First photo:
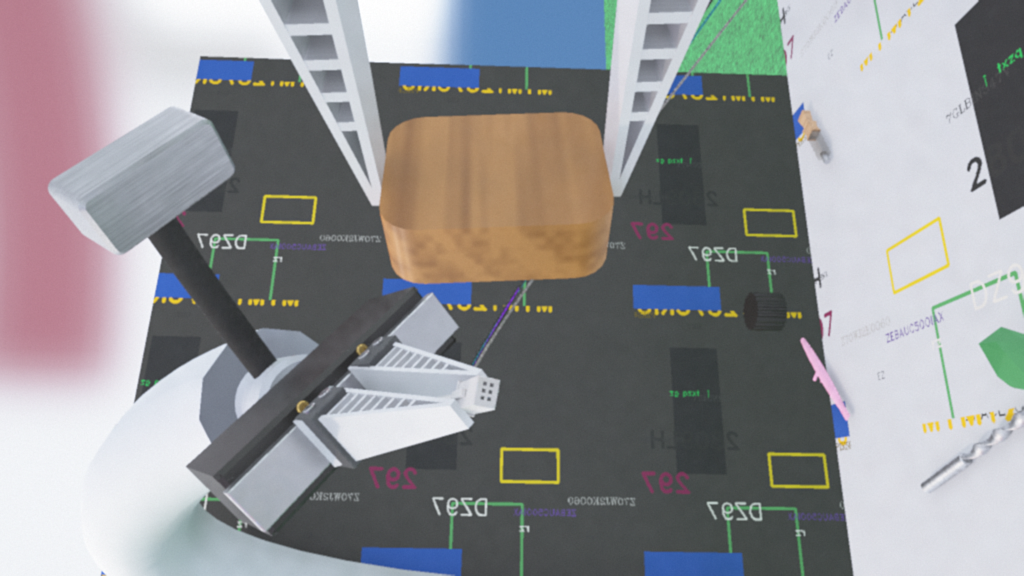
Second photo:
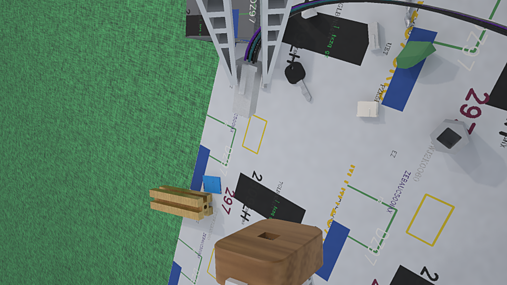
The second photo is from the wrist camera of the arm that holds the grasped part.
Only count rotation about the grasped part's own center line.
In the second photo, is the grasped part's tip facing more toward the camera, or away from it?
Away
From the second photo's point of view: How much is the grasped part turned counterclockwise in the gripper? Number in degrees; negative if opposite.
-32
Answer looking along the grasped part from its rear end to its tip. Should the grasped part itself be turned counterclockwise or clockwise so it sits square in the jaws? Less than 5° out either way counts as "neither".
Counterclockwise
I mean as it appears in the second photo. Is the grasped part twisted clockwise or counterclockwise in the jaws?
Clockwise
